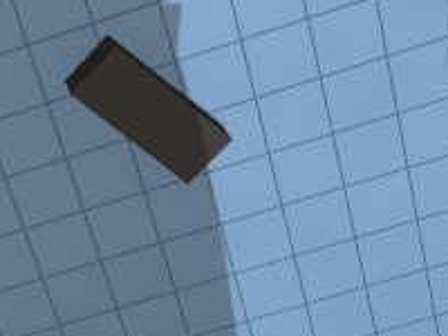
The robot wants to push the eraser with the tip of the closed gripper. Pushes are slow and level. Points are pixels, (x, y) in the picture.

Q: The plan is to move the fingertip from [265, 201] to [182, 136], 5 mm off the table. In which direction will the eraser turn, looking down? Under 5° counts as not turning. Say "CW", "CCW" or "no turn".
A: no turn
